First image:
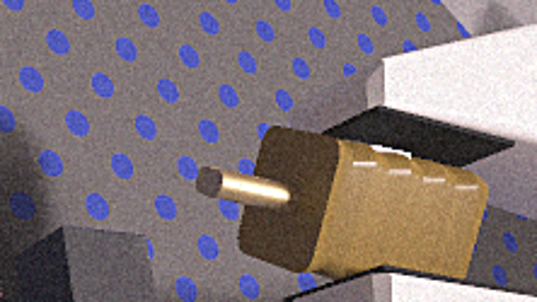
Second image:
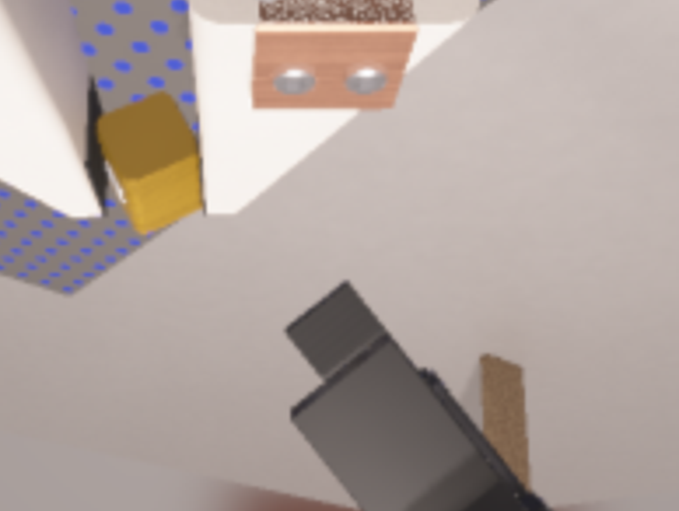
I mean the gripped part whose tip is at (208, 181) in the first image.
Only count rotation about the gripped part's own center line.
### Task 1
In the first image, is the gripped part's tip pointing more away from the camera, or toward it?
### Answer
Toward
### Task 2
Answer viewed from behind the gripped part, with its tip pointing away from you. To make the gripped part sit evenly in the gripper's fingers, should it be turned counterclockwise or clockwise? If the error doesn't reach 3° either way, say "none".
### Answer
Clockwise
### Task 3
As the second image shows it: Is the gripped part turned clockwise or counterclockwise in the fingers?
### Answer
Counterclockwise
